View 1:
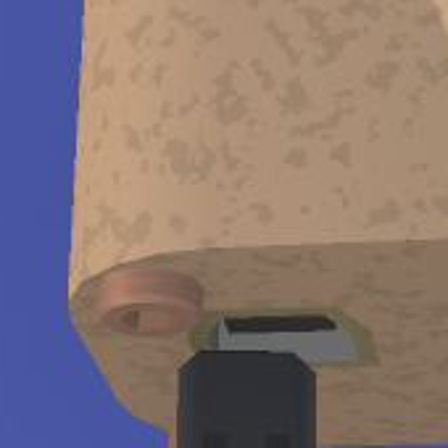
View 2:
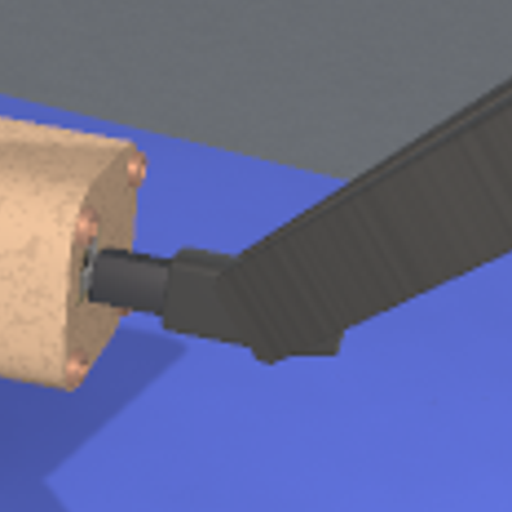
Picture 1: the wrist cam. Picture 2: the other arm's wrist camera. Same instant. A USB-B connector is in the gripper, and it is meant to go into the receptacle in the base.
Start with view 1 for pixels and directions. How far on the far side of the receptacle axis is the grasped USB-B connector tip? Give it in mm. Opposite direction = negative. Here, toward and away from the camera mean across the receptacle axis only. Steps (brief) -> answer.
View 1: tip at (246, 370), receptacle at (280, 339)
View 2: tip at (97, 272), receptacle at (89, 265)
Let g be the gap along the axis, d the offset away from view 1's camera, and s the offset to the right in view 1
s ≈ -2.0 mm
In view 1 it looks 1.8 mm out along the axis: 0.94 g + 0.34 d = 1.8
In view 2 it looks 0.9 mm across the axis (down is positive): 0.96 d - 0.27 s = 0.9
Solving: g = 1.8 mm, d = 0.4 mm
Answer: 0.4
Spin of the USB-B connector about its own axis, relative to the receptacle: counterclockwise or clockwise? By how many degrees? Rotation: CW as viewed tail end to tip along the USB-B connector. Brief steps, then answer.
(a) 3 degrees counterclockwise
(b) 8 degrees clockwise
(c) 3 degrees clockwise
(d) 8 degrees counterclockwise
Across its tip, its midline runs from (178, 369) to (315, 372)
Matched to the receptacle, that would run from (179, 372) to (314, 368)
So it's rolled about 8° clockwise
Answer: b
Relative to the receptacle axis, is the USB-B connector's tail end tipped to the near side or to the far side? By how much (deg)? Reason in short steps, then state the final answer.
If it were straight, the USB-B connector would be seen about 71° from end-on
It's seen about 71° from end-on
Its tail end leans 71 - 71 = 0°
Answer: 0 degrees
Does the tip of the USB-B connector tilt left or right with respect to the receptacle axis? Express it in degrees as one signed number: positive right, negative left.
0
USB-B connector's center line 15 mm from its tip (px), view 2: (190, 291)
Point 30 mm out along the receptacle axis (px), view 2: (276, 301)
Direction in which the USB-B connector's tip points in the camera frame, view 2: [-0.98, -0.20, 0.09]
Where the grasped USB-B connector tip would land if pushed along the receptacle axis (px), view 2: (86, 270)
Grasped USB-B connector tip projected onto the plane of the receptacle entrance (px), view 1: (246, 340)
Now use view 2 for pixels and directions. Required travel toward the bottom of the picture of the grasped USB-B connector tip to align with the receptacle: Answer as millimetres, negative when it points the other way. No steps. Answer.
-0.9
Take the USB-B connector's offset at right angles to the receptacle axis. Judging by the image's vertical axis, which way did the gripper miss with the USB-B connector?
Down
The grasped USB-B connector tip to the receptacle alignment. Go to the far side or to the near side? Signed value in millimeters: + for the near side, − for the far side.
-1.8
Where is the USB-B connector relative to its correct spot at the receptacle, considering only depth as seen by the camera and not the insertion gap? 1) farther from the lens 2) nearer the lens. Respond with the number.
2
